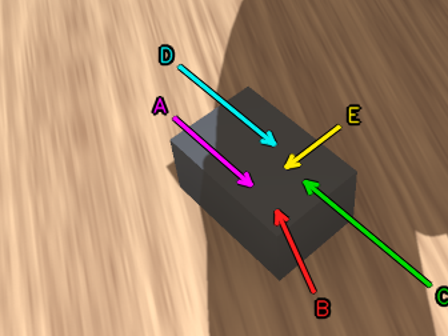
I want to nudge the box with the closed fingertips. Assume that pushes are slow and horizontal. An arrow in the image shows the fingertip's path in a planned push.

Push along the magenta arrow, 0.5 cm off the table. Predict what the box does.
It slides along with almost no turn.
